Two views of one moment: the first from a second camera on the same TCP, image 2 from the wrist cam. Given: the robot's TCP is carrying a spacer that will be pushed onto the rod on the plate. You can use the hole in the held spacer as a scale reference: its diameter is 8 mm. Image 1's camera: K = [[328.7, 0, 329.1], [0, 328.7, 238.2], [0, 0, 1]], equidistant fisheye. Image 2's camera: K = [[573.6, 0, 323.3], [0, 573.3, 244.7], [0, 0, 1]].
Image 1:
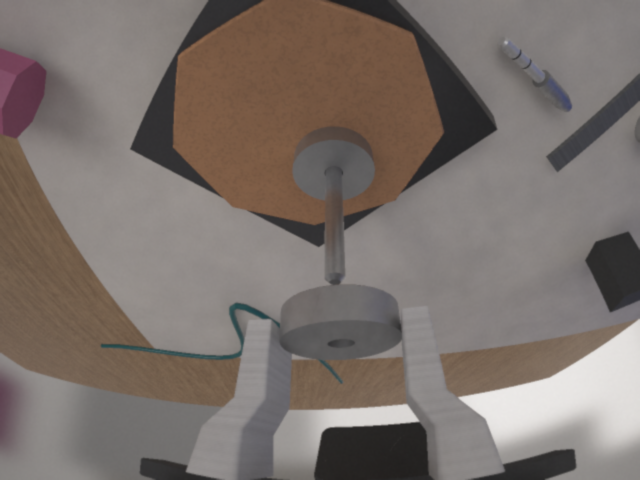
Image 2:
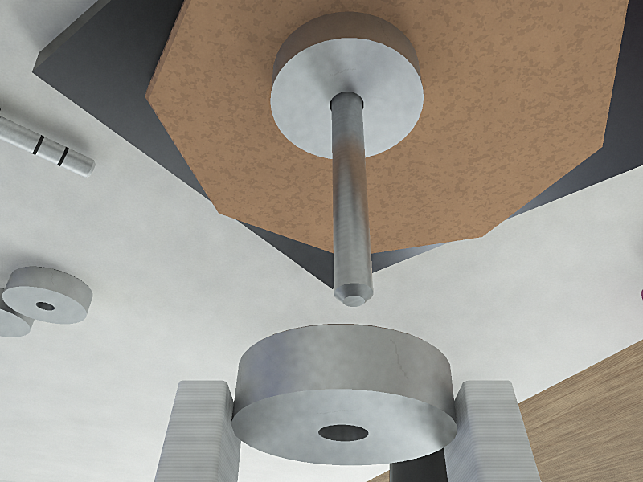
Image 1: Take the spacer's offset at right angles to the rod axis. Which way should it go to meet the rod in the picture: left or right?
Left
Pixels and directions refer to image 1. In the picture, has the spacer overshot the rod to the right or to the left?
It has overshot to the right.
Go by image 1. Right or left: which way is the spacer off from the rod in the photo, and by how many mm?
Right, 1.4 mm
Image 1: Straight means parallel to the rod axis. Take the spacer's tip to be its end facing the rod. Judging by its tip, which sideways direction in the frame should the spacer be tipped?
Right
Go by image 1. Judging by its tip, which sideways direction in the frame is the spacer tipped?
Left
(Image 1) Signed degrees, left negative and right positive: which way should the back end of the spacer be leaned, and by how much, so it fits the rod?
-2°
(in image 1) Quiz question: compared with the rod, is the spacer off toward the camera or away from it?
Toward it
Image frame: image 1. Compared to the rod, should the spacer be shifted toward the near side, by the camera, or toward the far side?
Toward the far side, 3.4 mm.
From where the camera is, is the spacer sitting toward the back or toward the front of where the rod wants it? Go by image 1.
front
